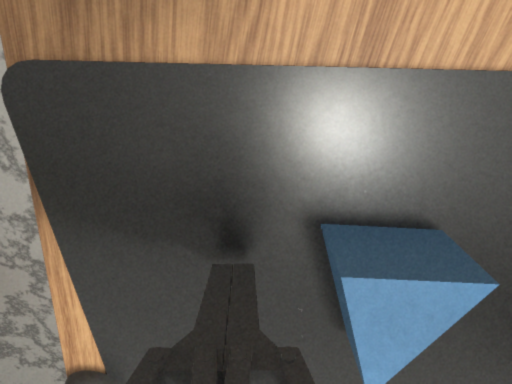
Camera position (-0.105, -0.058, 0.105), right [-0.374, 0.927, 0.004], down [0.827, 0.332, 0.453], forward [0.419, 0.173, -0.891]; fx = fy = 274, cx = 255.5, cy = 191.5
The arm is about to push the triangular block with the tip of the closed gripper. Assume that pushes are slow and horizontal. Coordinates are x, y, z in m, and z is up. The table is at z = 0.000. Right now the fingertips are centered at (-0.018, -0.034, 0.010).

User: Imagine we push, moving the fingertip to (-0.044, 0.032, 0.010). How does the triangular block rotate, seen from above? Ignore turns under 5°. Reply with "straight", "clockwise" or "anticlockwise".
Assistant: clockwise

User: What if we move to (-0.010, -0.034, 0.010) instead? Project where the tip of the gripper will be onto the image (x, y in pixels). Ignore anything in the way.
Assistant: (227, 283)
